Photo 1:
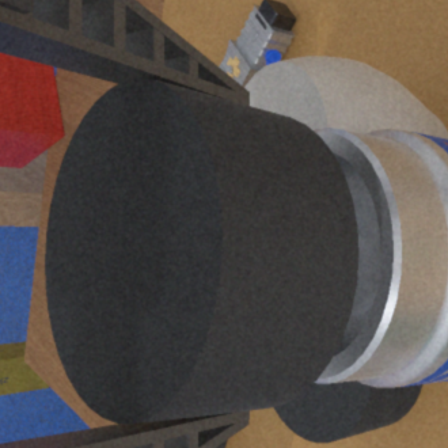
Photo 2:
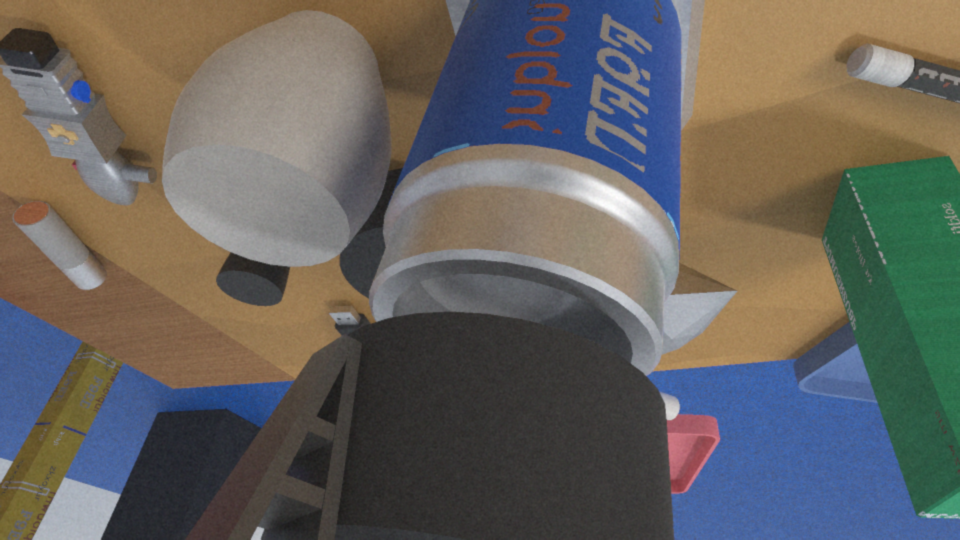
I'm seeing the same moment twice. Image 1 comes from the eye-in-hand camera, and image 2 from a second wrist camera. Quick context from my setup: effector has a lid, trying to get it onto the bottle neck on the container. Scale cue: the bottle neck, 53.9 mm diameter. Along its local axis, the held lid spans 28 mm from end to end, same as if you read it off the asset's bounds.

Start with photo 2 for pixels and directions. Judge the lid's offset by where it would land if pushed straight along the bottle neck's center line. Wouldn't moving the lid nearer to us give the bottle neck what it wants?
Yes

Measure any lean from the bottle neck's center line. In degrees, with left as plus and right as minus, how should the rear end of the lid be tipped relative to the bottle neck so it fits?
+3°

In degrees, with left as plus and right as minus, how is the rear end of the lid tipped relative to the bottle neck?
-3°

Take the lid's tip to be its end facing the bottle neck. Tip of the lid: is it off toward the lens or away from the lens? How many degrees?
Away from the lens, 5°

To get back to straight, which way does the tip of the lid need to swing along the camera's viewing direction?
Toward the camera

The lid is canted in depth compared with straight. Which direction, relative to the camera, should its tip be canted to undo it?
Toward the camera

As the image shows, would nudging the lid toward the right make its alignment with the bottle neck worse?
No
